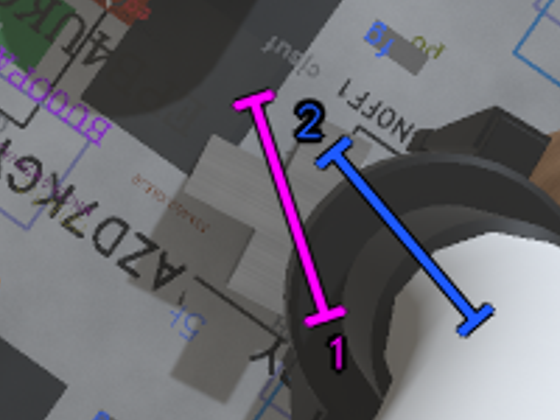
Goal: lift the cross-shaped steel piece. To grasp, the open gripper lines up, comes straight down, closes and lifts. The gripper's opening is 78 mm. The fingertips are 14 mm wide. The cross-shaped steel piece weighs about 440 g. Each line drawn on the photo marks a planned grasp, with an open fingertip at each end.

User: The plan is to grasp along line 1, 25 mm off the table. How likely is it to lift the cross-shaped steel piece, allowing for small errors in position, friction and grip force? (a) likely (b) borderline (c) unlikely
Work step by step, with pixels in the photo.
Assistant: Open fingertips: [253, 100] and [325, 316]
Way in: clear.
Between the pads: nothing. They close 5 mm short of it.
Answer: c
